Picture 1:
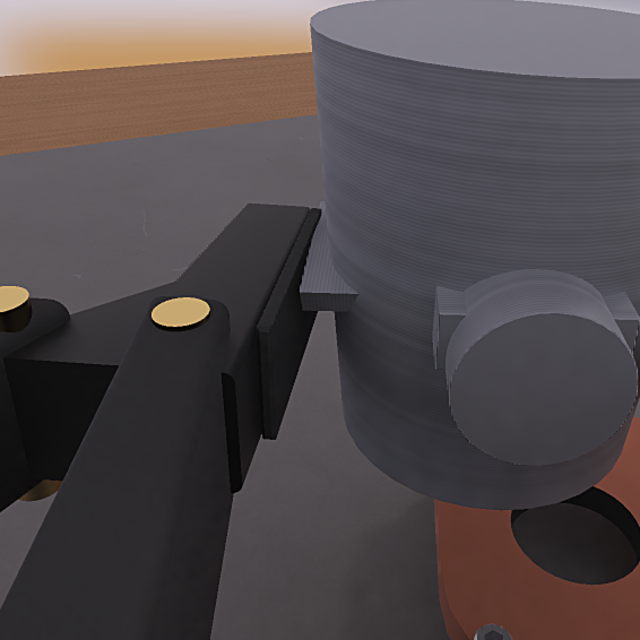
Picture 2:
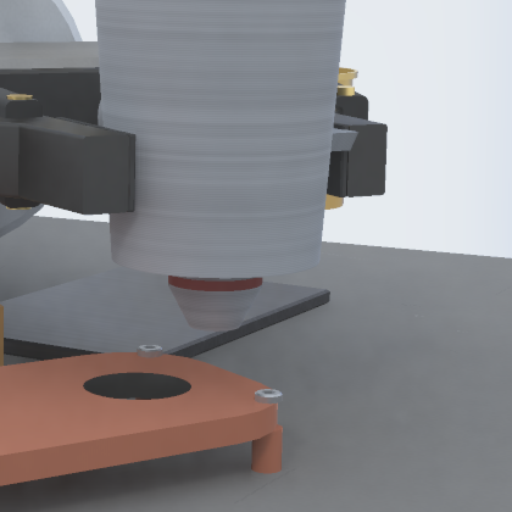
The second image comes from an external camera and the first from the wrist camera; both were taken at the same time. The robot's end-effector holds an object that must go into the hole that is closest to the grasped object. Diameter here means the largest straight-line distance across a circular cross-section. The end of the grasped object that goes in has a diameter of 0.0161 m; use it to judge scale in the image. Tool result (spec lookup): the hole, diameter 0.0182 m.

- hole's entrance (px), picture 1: [576, 528]
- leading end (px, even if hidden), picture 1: [474, 471]
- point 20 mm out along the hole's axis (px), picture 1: [598, 413]
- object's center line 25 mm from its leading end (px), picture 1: [492, 312]
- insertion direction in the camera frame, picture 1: [-0.05, 0.91, 0.42]
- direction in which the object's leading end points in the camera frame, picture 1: [-0.05, 0.90, 0.43]
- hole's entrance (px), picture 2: [137, 385]
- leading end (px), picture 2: [214, 325]
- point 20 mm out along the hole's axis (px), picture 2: [139, 269]
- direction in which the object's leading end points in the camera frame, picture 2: [-0.02, 0.99, 0.15]
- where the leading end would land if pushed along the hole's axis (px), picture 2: [213, 376]
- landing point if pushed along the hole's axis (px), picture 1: [469, 520]
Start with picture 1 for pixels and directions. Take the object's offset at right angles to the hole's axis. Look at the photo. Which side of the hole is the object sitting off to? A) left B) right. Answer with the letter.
A
